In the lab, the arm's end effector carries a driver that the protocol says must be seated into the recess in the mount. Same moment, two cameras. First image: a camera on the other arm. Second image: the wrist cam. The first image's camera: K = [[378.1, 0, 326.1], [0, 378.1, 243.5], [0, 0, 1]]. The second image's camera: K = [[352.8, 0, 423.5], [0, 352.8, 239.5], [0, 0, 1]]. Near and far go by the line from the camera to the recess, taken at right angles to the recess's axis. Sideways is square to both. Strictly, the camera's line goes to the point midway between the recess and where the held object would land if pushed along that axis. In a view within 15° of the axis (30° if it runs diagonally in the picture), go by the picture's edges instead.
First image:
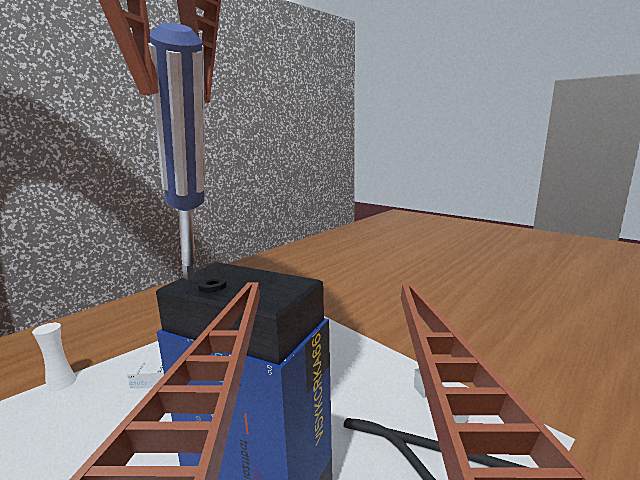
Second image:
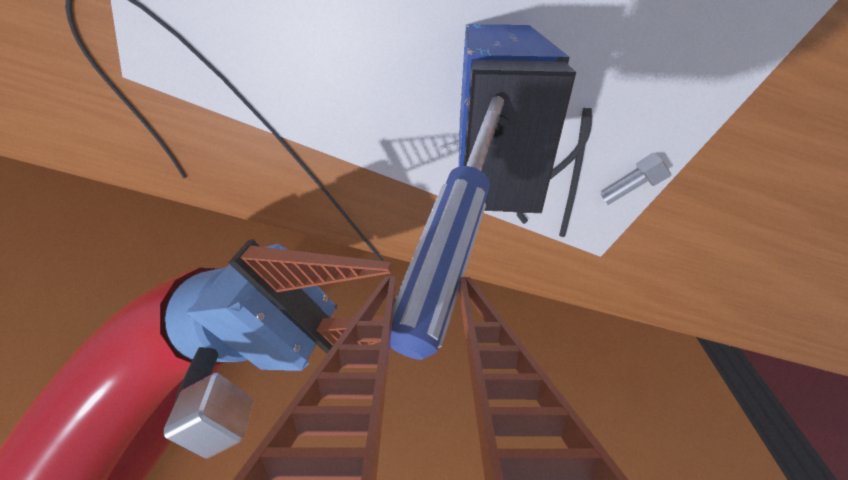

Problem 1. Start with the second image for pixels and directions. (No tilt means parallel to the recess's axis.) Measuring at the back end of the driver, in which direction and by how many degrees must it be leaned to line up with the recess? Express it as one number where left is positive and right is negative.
-21°

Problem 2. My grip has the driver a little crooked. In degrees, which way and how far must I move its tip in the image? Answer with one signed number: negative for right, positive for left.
21°

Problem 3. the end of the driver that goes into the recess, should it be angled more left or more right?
left

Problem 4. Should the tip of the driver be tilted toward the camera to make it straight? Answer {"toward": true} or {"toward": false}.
{"toward": false}

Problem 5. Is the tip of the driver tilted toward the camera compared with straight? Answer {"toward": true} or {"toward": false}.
{"toward": true}

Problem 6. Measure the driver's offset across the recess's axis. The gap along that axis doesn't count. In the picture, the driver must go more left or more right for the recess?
More left

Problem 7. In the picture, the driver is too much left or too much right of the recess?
Too much right

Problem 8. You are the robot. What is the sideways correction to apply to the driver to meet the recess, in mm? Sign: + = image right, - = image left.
-3.5 mm

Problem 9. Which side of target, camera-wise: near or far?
Near.

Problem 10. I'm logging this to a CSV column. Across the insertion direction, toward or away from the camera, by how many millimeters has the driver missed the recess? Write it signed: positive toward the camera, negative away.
12.9
